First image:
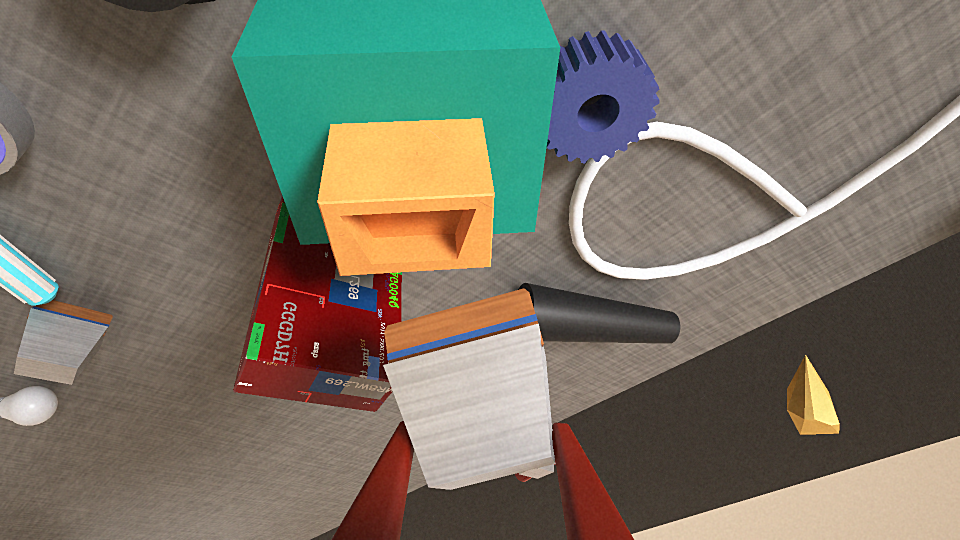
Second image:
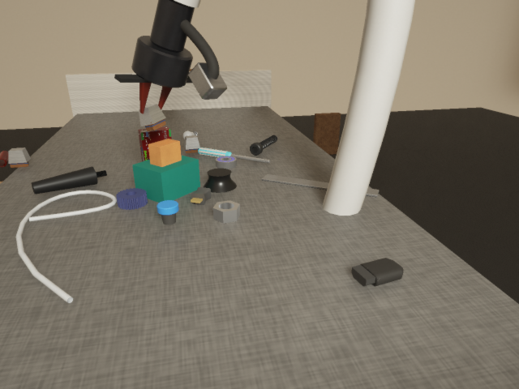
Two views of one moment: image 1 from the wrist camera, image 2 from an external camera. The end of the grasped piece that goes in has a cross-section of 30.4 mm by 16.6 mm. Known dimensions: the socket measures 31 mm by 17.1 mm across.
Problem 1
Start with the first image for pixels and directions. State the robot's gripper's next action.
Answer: Swing the grasped piece's back end 7.5° left and 13.1° closer to the camera, pivoting on its leading end. Twist it 13.2° clockwise, as seen from its back end. Move the grasped piece 10.8 mm left and 2.0 mm closer to the camera. Then push it straight in.
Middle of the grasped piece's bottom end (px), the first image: (463, 319)
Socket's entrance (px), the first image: (411, 238)
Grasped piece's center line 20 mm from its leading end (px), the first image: (482, 411)
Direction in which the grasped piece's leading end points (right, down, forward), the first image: [-0.21, -0.87, 0.44]
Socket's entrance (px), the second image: (164, 142)
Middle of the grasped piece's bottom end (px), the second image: (155, 128)
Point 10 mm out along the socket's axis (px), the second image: (163, 136)
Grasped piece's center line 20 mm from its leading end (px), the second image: (150, 115)
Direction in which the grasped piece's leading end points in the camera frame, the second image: [0.26, 0.90, 0.35]
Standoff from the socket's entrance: 23.2 mm
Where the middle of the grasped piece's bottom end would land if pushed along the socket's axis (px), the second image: (157, 144)
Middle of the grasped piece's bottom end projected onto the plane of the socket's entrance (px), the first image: (456, 242)
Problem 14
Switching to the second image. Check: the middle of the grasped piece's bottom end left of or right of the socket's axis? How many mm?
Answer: 9.6 mm left
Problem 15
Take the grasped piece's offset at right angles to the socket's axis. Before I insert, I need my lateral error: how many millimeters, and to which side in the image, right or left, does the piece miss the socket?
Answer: 9.6 mm, left
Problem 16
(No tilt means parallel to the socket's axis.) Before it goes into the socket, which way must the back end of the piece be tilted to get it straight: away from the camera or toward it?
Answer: The back end must be tilted 5.4° toward the camera.
